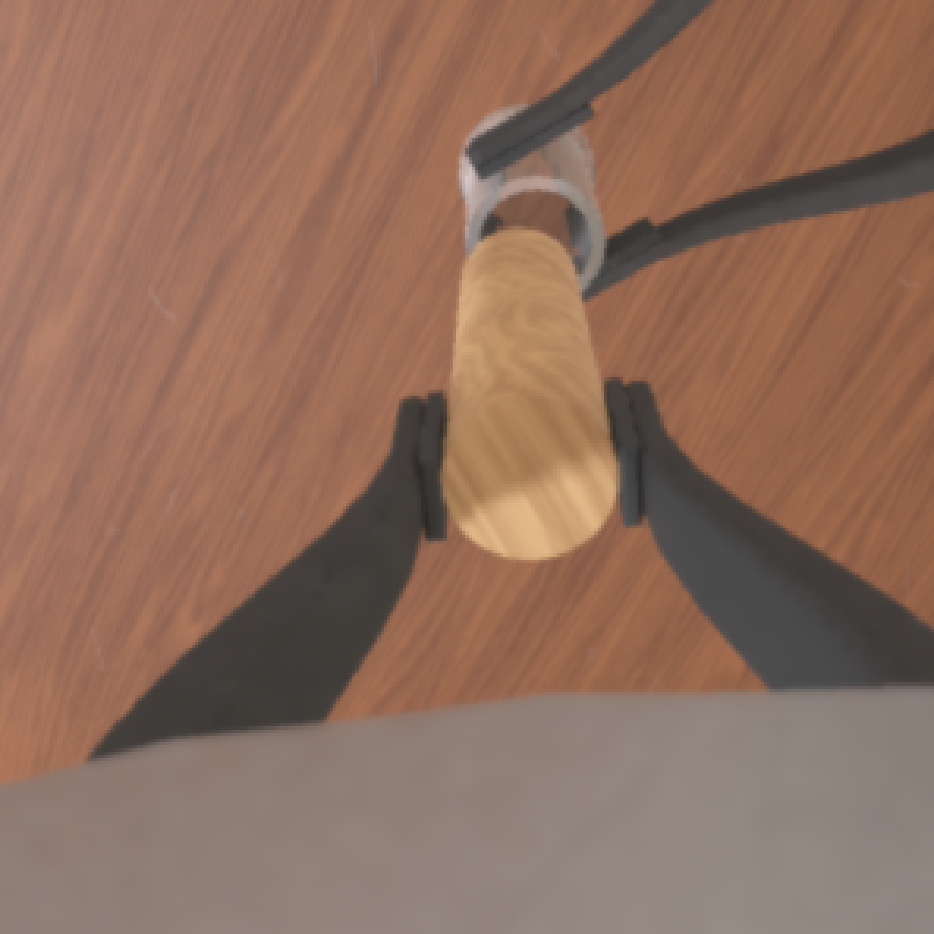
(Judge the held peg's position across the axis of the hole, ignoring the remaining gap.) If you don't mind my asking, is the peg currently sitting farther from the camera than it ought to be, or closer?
farther
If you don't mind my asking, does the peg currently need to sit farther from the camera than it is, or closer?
closer
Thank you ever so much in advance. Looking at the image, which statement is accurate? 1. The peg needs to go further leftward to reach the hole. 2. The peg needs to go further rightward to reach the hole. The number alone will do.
2
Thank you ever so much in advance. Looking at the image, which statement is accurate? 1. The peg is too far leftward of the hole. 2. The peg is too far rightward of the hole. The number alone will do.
1
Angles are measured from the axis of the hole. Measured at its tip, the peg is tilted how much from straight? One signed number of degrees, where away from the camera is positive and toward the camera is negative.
+6°
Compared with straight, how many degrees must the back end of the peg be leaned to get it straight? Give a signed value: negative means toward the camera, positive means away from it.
+6°
